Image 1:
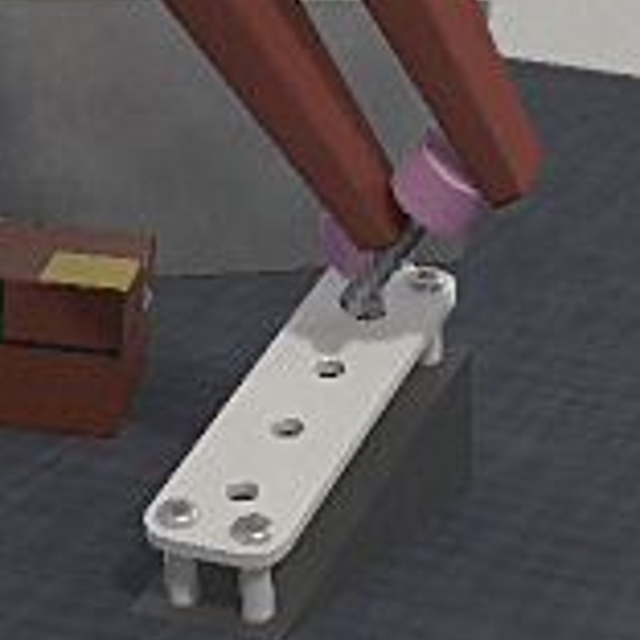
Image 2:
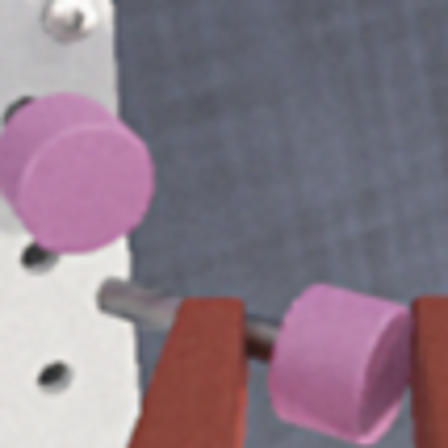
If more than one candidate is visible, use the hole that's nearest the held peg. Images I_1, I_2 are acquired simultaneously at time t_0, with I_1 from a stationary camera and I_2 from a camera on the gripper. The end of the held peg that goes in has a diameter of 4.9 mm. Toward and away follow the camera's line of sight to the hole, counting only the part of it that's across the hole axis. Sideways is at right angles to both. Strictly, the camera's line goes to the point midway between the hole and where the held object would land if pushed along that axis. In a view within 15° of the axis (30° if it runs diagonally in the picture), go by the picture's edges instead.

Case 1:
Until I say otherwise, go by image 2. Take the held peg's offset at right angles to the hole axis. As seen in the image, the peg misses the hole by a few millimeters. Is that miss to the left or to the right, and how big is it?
To the right, 3.5 mm

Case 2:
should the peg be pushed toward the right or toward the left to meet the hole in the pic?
toward the left

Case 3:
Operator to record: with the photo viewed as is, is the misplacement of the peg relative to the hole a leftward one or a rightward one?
Rightward

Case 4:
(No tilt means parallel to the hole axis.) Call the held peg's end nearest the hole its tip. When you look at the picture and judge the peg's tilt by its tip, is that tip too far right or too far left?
The tip is too far left.
